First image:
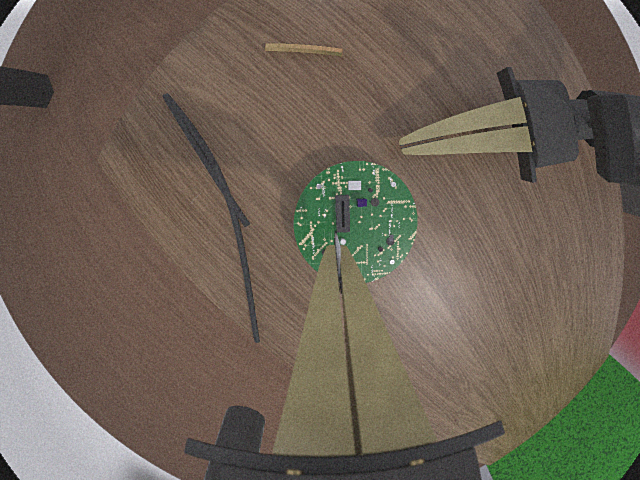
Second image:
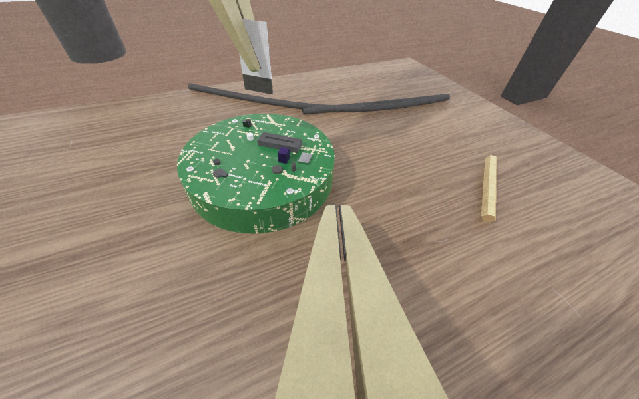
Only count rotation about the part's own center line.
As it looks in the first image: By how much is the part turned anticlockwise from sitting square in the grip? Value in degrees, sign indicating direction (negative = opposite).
0

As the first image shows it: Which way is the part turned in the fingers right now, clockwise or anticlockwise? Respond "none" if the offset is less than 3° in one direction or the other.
none
